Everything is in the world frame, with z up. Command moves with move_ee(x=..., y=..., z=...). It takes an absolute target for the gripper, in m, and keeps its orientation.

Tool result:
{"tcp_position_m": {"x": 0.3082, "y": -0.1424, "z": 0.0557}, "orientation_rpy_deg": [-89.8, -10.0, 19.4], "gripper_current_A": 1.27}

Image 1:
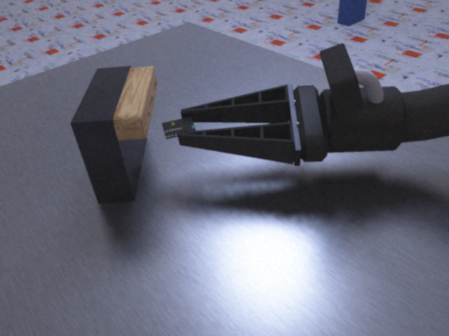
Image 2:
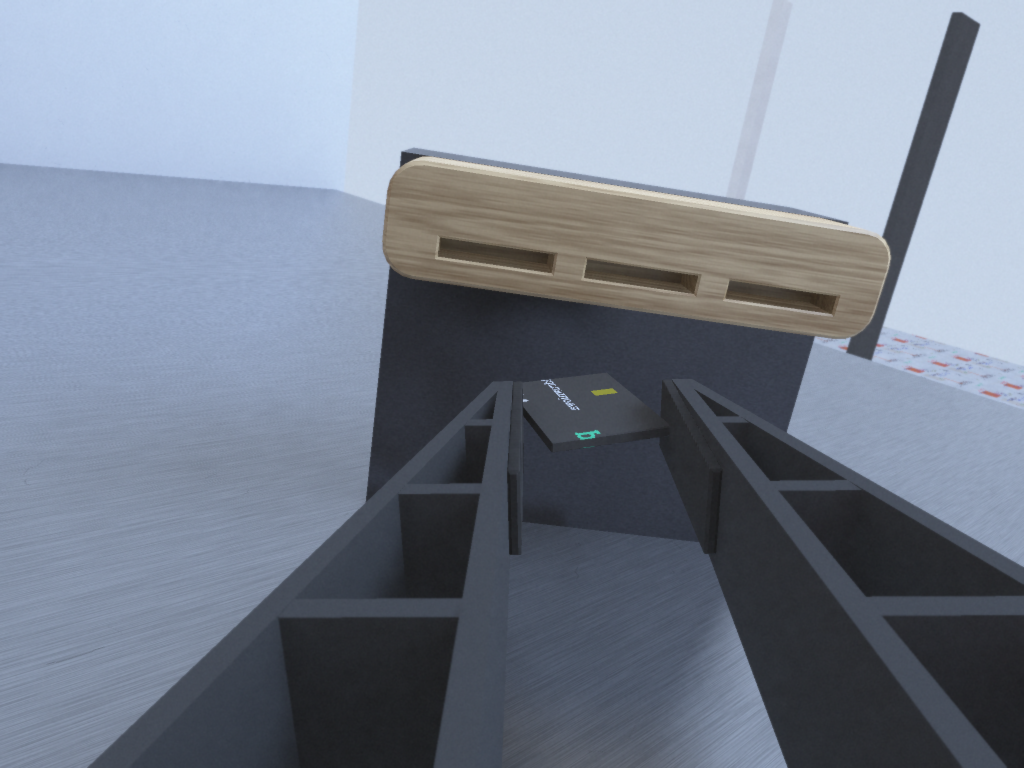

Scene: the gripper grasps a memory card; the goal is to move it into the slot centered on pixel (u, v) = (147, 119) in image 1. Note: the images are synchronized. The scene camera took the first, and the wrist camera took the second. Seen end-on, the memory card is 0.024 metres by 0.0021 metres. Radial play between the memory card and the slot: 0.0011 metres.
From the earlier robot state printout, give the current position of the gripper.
{"x": 0.3082, "y": -0.1424, "z": 0.0557}
